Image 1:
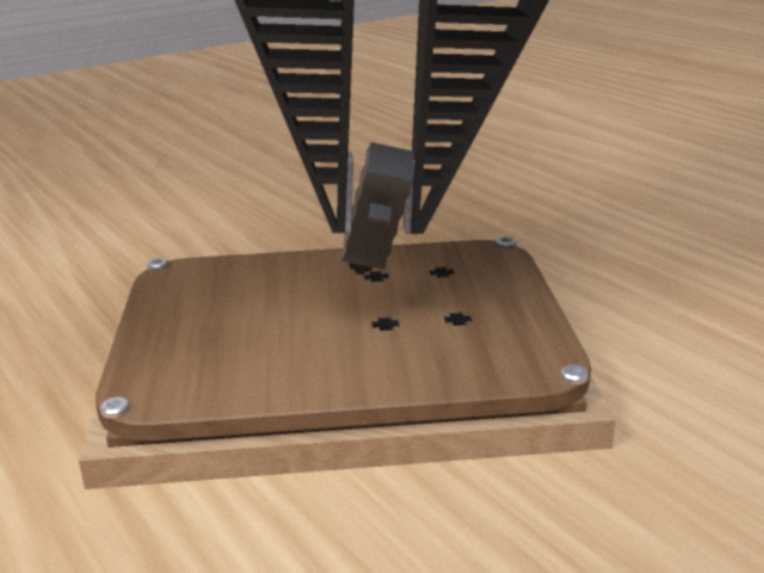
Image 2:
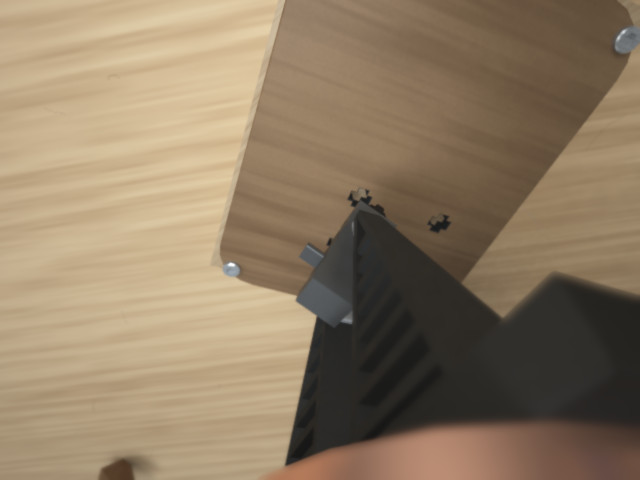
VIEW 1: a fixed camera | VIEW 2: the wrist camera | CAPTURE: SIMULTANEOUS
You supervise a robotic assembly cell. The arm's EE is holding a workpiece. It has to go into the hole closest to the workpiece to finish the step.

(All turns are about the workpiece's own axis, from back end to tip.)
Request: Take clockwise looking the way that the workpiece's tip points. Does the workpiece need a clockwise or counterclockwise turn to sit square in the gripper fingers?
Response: counterclockwise
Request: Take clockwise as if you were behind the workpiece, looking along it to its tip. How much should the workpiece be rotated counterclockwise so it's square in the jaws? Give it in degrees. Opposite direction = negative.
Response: +7
